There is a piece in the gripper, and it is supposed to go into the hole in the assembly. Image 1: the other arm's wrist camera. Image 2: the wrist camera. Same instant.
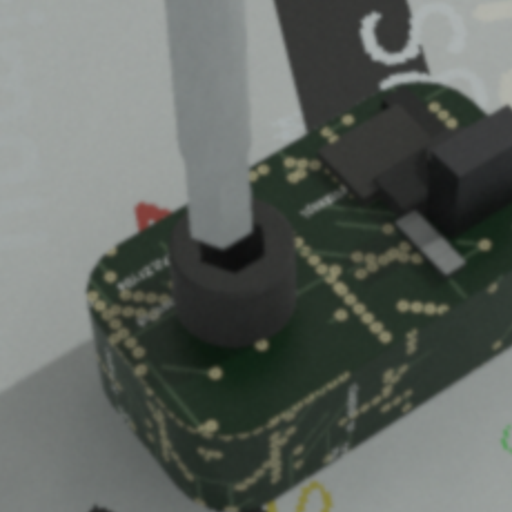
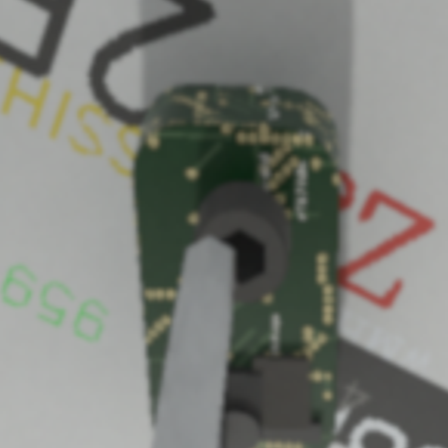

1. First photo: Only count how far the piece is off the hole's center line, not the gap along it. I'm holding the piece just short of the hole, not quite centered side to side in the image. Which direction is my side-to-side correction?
Rightward.

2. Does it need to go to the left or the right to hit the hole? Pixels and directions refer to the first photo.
right

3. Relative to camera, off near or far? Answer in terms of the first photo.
Near

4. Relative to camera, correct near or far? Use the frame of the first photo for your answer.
Far
